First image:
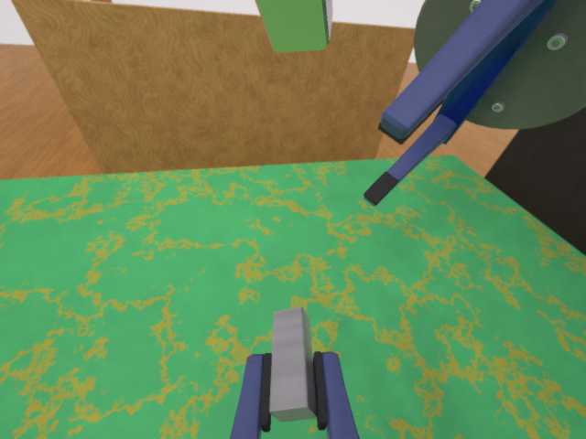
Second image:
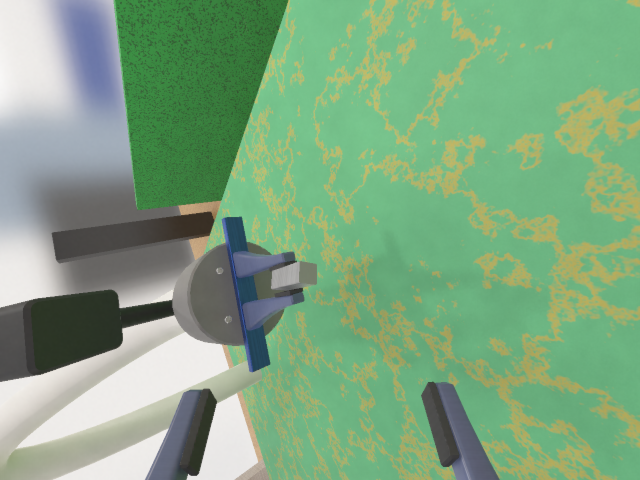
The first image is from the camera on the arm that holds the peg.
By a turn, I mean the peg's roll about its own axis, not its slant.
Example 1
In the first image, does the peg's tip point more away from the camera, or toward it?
Away
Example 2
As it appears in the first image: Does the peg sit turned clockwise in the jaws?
No
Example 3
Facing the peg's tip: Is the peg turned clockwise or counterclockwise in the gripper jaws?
Clockwise
